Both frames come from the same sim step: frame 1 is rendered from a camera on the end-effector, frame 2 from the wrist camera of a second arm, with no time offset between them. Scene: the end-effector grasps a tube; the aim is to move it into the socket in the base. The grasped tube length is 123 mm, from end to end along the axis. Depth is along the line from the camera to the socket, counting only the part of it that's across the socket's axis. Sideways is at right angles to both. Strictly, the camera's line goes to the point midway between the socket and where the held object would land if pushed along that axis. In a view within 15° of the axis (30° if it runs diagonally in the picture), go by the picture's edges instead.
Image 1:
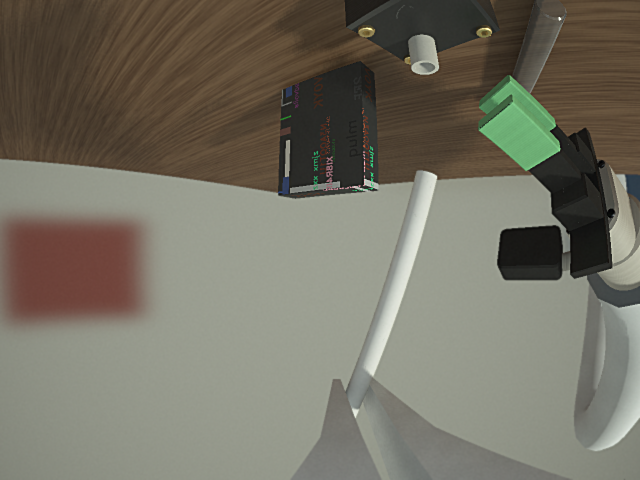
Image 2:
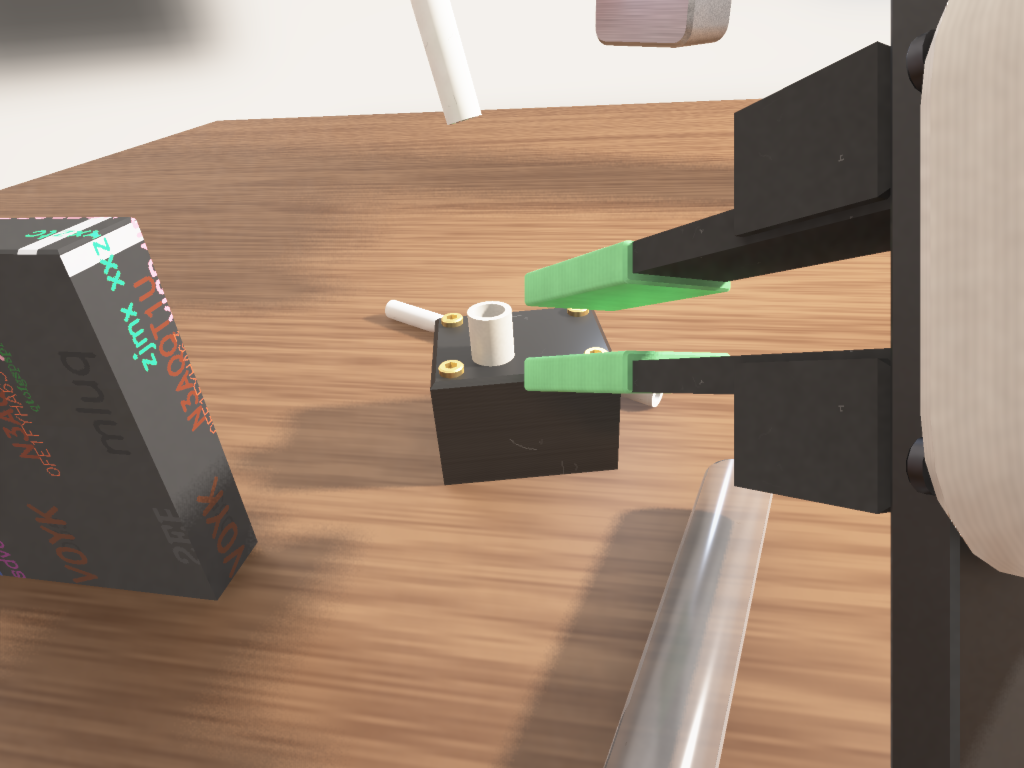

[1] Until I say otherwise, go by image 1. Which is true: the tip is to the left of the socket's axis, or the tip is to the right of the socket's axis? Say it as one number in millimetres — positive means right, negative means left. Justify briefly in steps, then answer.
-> Tip at x=426, y=174, socket at x=425, y=67
Gap along the axis ≈ 45.0 mm
Pushed straight in, it lands at x=417, y=66
Its miss has a component of 7.2 px left
Scale that way ≈ 2.47 px/mm
Offset = 7.2 / 2.47 = 2.9 mm
So: -2.9
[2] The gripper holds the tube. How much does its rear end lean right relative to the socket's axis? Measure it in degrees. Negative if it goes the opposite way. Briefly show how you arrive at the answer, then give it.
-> Tip at x=426, y=174
50 mm back along its center line: x=387, y=308
If it were straight, that would be at x=424, y=314
The difference has a component of 36.8 px left
At about 2.75 px/mm, that's 36.8 / 2.75 = 13.4 mm
Its rear end leans asin(13.4 / 50) = 16° that way, so its tip points right
So: -16
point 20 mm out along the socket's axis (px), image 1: x=430, y=111
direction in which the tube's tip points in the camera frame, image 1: [0.28, -0.96, -0.07]
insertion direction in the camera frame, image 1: [0.02, -1.00, -0.01]
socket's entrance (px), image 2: x=489, y=310
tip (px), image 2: x=464, y=120
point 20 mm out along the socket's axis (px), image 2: x=482, y=233
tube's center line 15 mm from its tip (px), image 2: x=443, y=46
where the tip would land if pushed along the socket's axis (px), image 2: x=481, y=306
